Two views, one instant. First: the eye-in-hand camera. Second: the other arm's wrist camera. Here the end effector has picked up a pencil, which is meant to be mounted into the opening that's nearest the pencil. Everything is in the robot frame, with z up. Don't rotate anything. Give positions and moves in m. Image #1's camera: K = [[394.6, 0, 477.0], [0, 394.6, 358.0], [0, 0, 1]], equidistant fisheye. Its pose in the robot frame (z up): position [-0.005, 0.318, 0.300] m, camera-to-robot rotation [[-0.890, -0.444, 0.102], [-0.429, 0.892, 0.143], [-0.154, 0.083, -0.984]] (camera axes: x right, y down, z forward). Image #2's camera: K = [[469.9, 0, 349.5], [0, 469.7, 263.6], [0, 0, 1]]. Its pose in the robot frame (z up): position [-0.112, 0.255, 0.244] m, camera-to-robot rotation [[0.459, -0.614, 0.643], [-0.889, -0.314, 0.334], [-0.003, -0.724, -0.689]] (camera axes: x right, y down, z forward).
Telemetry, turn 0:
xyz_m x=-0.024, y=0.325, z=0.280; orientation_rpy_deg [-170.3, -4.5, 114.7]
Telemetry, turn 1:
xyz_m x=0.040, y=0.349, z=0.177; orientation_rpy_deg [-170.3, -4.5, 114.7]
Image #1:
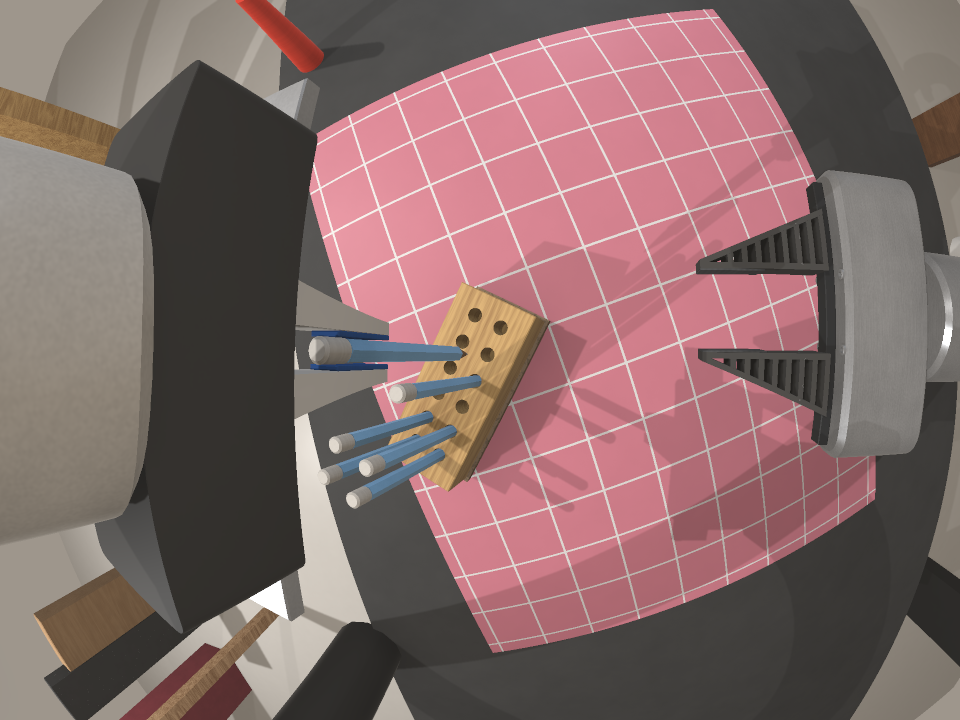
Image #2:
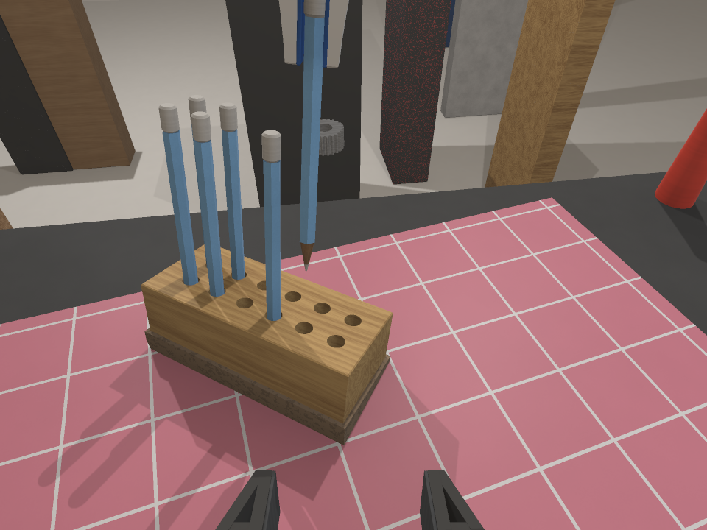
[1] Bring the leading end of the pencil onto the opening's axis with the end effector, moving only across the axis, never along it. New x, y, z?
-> x=0.039, y=0.349, z=0.177
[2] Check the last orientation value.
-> [-170.3, -4.5, 114.7]
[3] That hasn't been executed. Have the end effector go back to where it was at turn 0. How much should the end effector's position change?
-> x=-0.064, y=-0.024, z=0.103
